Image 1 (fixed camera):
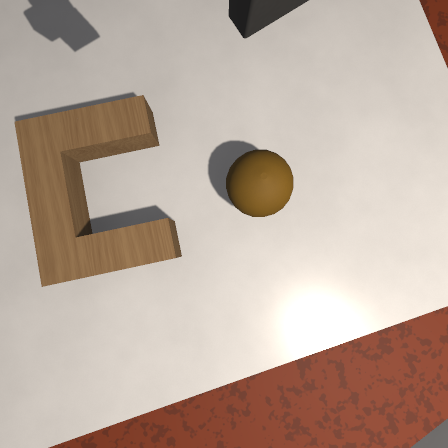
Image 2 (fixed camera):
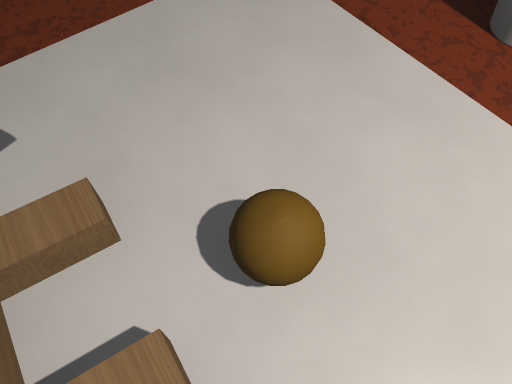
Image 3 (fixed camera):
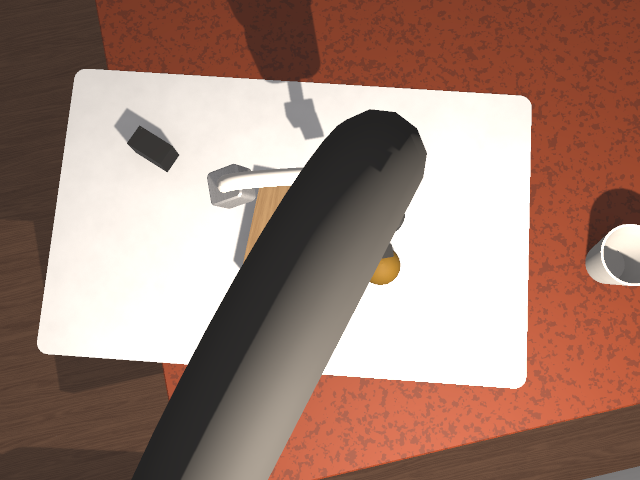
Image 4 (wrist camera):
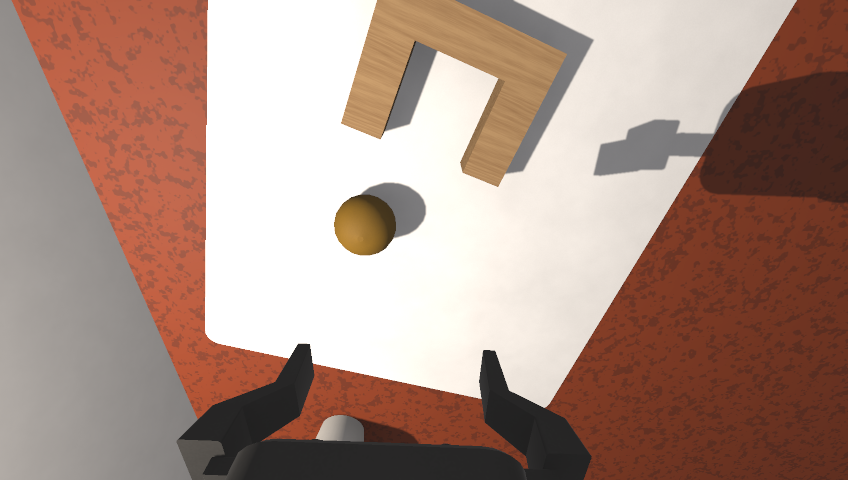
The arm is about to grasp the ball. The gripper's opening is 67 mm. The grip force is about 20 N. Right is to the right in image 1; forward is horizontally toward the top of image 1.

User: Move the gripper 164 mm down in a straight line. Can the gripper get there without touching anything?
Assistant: No
